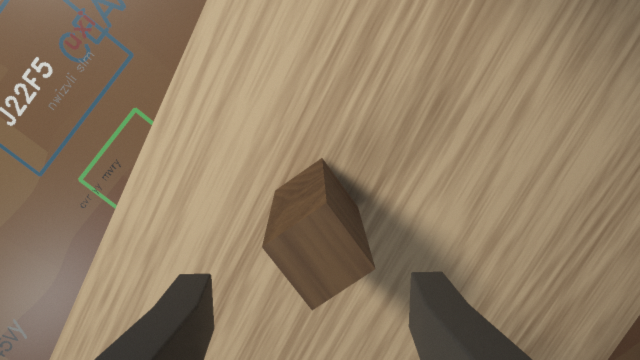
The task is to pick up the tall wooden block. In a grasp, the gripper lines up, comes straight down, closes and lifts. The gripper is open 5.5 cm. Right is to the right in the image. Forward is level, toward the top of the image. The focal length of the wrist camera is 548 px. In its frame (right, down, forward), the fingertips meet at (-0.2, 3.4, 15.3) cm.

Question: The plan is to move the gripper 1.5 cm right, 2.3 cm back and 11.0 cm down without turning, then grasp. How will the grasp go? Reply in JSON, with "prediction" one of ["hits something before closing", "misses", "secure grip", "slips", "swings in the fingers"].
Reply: {"prediction": "hits something before closing"}
